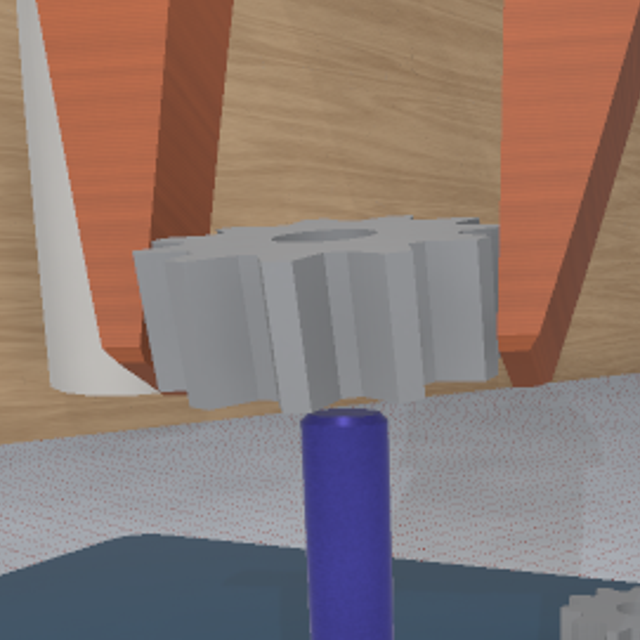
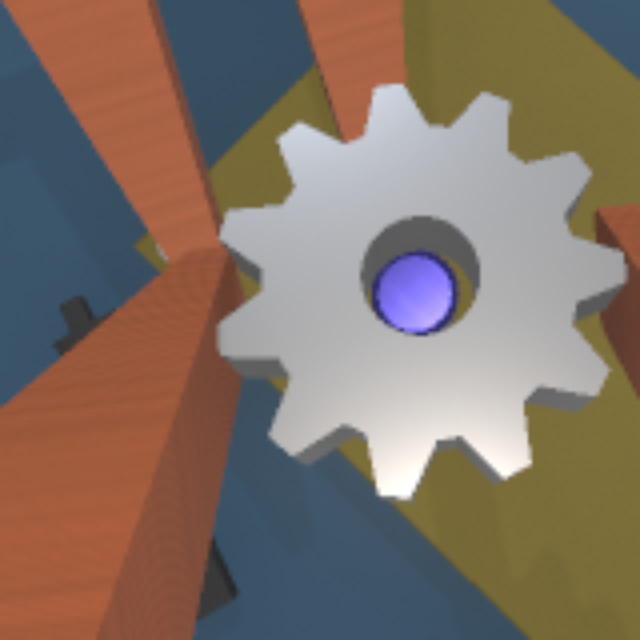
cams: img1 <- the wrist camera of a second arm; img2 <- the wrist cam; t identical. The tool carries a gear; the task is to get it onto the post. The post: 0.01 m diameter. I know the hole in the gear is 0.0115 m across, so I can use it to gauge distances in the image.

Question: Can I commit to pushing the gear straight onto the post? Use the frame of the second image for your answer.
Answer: No. Tilt the gear's top 9 deg down in the image, pivoting on its lower end. Shift the gear 0.8 mm left and 1.2 mm up in the image. Then guide it straight on.
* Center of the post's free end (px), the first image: (344,412)
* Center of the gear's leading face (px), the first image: (340,365)
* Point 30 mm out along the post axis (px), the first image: (334,132)
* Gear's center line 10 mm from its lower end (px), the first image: (329,276)
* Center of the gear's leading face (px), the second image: (421,303)
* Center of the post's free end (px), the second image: (414,293)
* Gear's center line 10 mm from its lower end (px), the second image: (420,283)
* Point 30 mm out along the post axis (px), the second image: (405,281)
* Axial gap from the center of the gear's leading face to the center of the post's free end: 5.3 mm
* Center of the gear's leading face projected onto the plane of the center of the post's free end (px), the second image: (422,304)
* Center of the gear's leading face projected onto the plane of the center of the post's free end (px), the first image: (341,411)
